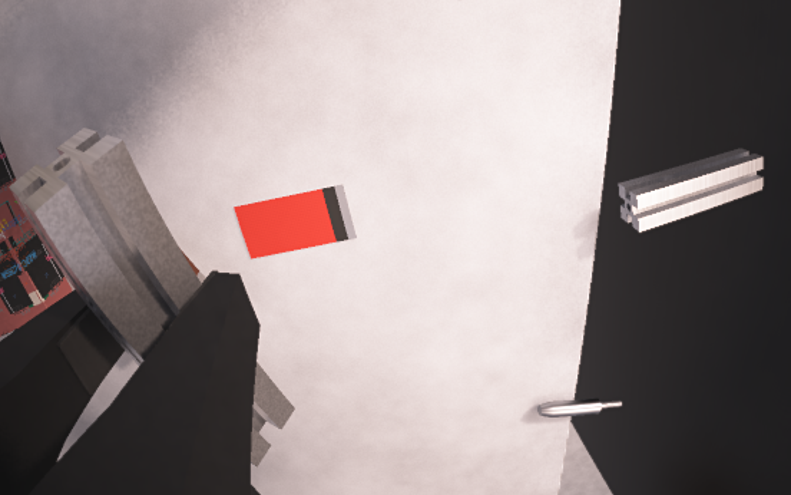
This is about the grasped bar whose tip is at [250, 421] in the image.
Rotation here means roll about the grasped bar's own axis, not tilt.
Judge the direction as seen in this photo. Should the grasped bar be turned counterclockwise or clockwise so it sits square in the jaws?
counterclockwise
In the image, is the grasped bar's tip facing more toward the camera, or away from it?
away
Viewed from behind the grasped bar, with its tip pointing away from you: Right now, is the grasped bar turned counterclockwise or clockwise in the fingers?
clockwise
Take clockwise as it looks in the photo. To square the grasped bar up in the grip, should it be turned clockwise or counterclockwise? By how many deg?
counterclockwise, 22°
